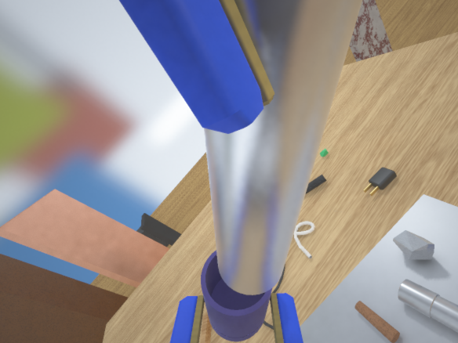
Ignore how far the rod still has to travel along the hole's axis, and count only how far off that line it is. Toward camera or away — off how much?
2 mm toward the camera.
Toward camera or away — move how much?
2 mm away from the camera.
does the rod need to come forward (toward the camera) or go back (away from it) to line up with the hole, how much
back, 2 mm
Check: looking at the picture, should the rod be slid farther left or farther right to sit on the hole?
Farther left
